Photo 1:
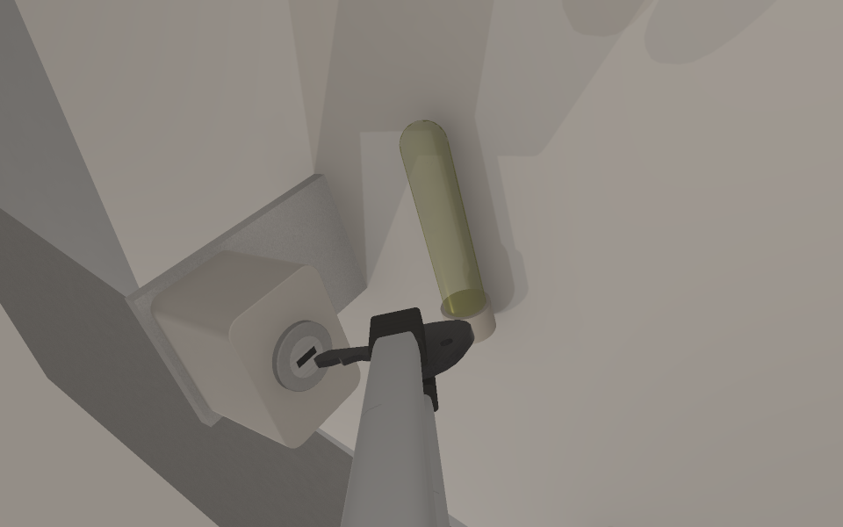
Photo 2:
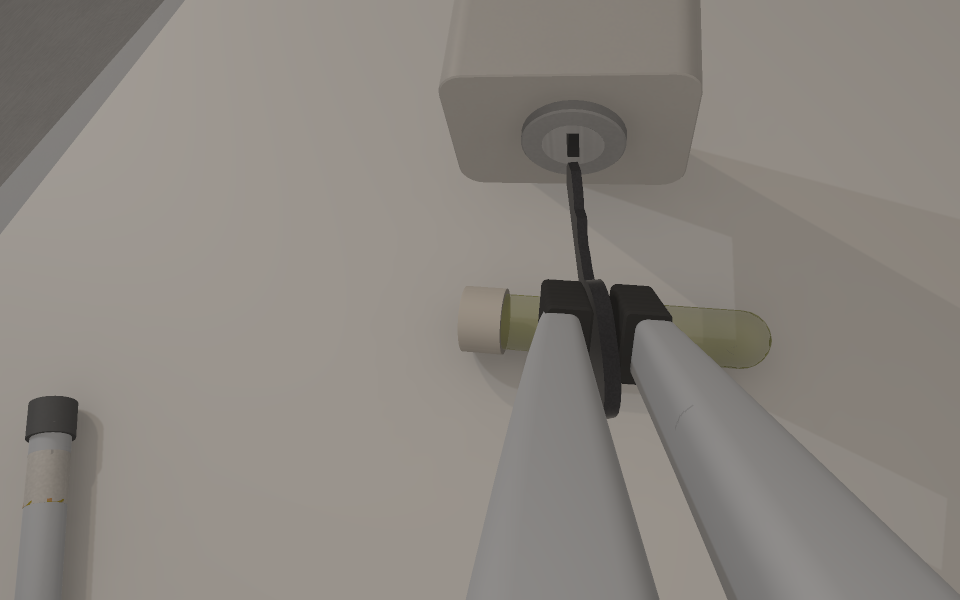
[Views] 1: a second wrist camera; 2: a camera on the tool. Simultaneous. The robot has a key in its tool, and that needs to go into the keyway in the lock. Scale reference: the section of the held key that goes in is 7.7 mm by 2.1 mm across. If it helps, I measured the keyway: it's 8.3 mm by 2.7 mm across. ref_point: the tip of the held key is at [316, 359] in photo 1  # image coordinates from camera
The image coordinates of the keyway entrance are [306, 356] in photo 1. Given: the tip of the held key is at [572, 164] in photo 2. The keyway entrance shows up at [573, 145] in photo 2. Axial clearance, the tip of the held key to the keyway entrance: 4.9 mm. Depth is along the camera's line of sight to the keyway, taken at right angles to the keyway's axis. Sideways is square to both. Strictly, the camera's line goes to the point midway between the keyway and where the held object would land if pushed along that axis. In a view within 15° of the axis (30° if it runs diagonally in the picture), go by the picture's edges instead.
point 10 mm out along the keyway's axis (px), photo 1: [327, 363]
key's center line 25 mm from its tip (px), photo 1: [378, 353]
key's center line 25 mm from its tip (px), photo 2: [586, 275]
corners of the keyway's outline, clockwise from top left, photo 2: [566, 133], [578, 133], [579, 157], [567, 156]
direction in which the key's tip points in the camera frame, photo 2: [-0.09, -0.97, 0.21]
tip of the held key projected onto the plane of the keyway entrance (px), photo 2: [573, 145]
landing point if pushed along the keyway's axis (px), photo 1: [306, 356]
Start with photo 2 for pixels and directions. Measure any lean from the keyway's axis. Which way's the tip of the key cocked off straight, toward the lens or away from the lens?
Toward
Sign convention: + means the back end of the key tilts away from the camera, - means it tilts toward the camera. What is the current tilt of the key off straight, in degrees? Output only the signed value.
+13
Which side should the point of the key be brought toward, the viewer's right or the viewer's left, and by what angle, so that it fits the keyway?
The viewer's right, 11°
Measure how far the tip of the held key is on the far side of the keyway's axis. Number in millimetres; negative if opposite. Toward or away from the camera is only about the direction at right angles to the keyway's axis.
0.1
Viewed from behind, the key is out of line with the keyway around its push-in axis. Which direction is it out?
Clockwise
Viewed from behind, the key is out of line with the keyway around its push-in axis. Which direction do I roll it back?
Counterclockwise
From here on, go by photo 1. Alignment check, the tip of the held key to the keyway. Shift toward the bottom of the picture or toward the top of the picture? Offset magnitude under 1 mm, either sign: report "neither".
neither
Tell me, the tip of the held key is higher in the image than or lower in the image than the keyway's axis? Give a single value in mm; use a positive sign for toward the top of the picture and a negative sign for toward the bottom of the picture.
0.1
